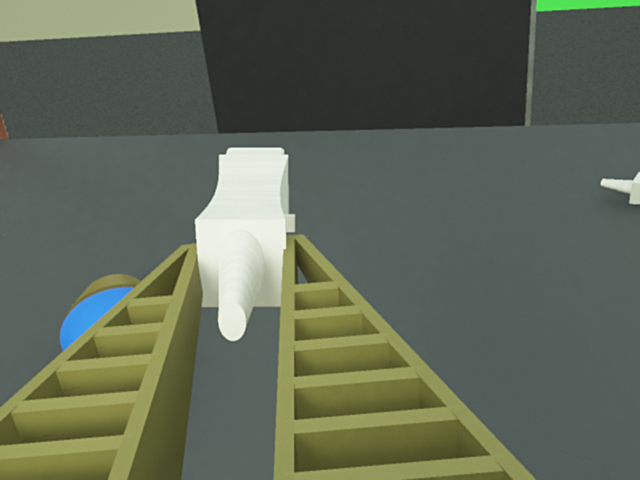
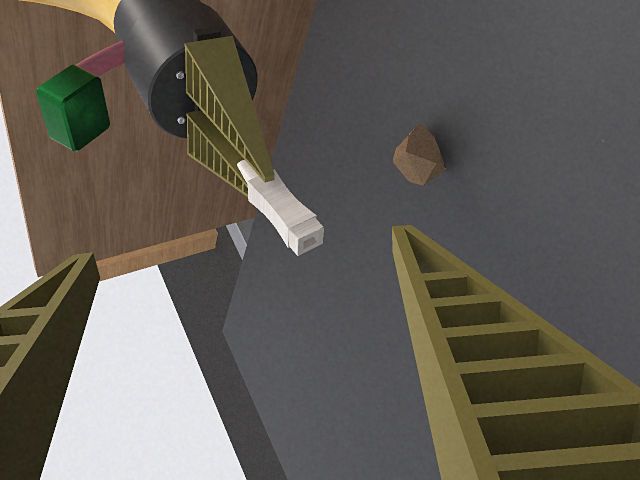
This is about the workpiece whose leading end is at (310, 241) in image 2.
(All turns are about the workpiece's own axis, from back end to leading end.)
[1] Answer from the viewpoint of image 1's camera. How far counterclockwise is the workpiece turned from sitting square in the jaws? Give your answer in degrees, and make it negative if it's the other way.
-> -5
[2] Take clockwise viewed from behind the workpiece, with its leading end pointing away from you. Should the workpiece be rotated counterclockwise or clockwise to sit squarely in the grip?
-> counterclockwise
